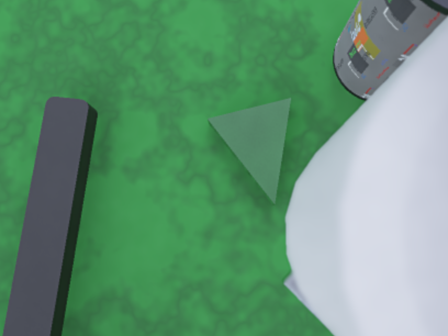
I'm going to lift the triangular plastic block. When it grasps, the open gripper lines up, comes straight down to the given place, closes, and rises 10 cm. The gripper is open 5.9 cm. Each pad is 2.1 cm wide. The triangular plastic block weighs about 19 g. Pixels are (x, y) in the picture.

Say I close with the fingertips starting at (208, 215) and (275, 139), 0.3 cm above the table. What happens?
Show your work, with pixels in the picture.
Way in: a finger hits the triangular plastic block at (267, 118).
Answer: A finger hits the triangular plastic block on the way in.
